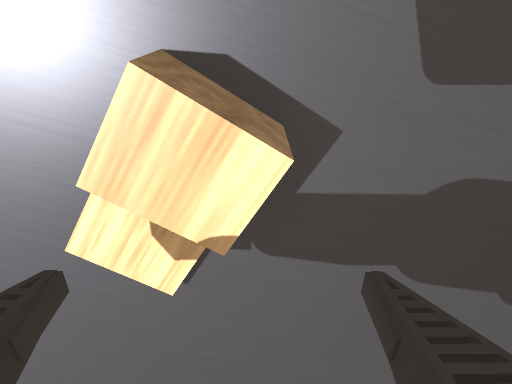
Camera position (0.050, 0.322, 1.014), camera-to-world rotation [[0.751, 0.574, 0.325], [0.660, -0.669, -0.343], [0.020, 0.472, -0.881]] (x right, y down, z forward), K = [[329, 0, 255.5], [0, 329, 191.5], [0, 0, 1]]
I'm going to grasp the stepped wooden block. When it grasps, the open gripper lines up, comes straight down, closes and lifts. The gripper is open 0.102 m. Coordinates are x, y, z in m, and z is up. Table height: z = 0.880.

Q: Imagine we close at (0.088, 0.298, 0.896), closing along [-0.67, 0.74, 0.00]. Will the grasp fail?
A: Yes.
